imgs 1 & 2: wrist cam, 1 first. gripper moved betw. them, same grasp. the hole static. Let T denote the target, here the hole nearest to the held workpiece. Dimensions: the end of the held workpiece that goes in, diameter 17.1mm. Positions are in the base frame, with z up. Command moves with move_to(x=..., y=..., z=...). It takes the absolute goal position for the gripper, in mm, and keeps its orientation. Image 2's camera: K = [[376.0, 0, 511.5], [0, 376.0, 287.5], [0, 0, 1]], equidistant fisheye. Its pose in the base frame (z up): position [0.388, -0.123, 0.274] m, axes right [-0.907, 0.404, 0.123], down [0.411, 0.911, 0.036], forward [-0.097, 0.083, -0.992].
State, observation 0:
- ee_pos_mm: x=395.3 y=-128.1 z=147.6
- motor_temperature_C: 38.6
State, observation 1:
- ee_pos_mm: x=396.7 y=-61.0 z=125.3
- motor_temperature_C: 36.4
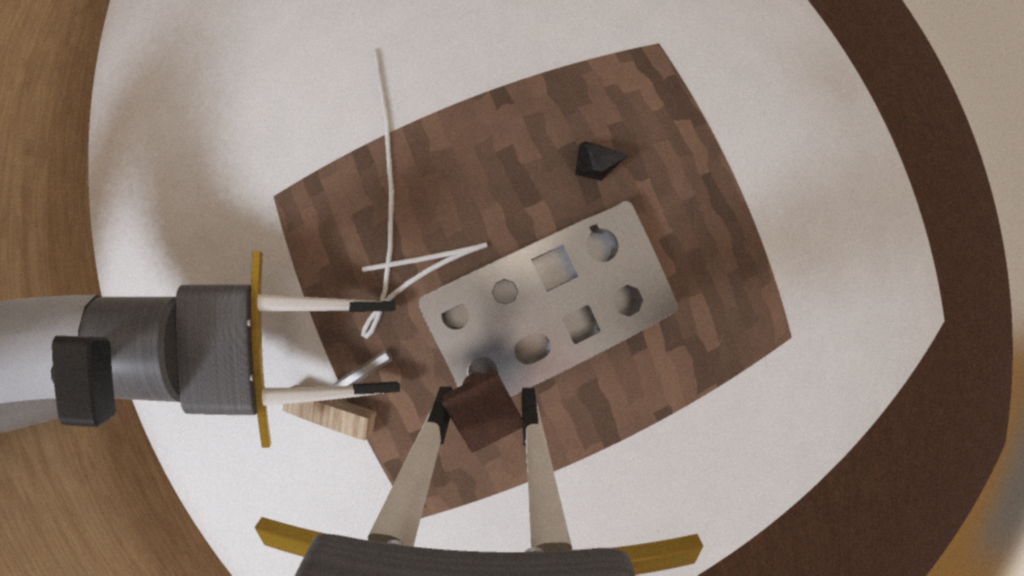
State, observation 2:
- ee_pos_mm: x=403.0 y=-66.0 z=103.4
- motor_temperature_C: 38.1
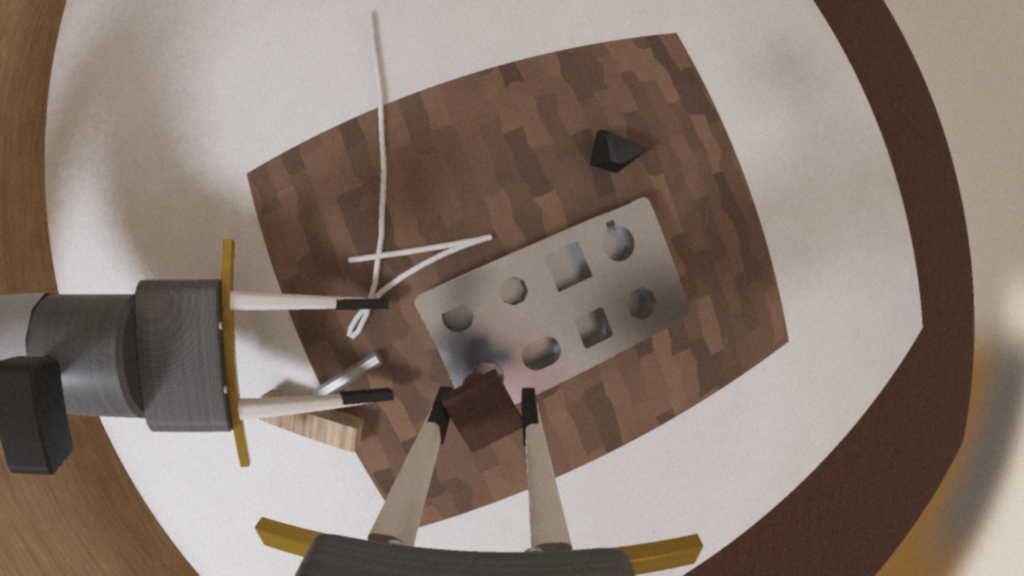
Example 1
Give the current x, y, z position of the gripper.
x=403.0 y=-66.0 z=103.4
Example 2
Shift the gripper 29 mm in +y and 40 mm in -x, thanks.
move_to(x=363.0, y=-37.0, z=103.4)
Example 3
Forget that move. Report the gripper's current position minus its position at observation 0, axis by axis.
x=7.7 y=62.1 z=-44.2
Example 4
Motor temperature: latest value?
38.1 C
